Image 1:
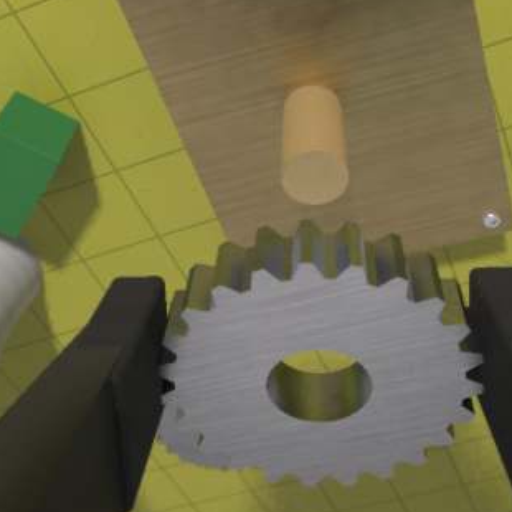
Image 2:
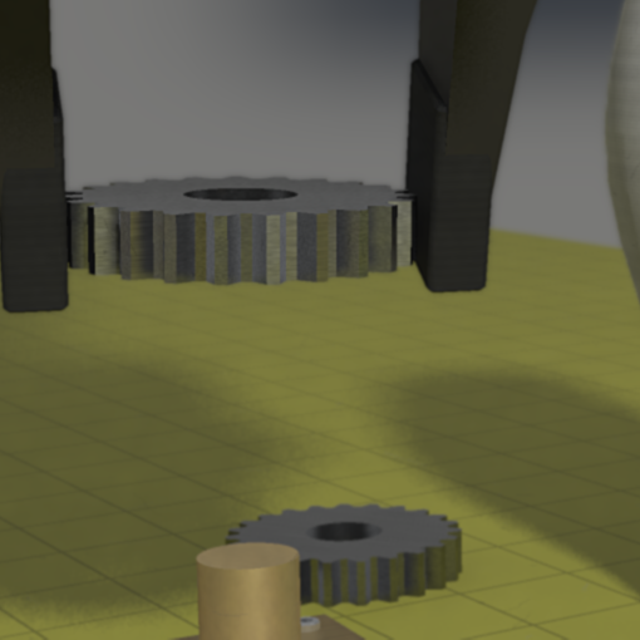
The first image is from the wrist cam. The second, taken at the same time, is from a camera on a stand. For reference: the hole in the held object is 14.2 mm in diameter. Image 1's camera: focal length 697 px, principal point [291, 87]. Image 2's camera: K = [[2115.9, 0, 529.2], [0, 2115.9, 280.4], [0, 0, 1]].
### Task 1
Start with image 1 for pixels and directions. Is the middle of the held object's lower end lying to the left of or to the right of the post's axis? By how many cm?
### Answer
0.03 cm left
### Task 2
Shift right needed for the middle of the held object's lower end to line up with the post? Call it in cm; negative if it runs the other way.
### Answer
+0.03
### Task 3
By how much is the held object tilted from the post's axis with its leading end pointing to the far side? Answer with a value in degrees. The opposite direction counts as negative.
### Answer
+1
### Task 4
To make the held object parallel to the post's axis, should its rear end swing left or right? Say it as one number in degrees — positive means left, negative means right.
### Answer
-1
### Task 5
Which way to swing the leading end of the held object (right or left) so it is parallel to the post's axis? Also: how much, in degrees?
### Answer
1 deg left
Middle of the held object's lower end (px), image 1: [318, 339]
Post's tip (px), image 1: [314, 178]
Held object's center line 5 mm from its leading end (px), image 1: [318, 368]
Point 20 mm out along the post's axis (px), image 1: [317, 251]
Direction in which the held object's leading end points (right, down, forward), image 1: [0.03, -0.48, 0.88]
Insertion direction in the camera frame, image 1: [0.01, -0.50, 0.87]
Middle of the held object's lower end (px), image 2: [241, 258]
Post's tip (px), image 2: [247, 555]
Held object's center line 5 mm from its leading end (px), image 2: [241, 218]
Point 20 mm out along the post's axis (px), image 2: [243, 401]
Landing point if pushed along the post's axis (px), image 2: [250, 555]
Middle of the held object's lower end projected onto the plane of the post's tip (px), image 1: [313, 177]
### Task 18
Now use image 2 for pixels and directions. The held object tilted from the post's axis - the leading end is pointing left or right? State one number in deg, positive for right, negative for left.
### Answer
-1
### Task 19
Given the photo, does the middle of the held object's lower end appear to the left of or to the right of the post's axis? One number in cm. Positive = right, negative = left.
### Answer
+0.03
